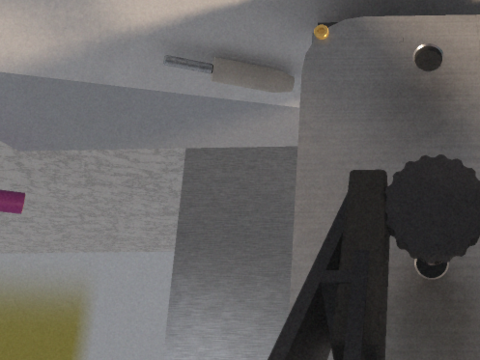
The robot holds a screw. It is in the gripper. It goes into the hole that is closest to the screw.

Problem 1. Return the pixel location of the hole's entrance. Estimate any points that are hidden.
(431, 262)
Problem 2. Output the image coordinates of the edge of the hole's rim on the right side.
(447, 261)
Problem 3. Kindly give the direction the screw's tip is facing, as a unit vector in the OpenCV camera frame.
[0.02, 0.31, 0.95]
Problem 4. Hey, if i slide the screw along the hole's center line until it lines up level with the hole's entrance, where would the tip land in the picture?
(431, 261)
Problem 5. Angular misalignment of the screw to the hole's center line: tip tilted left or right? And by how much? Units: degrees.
0°
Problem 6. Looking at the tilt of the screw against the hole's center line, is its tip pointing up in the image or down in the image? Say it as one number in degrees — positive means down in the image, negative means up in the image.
0
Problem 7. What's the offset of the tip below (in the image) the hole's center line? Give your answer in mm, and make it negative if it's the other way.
-0.2
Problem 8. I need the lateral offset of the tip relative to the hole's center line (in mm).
0.2
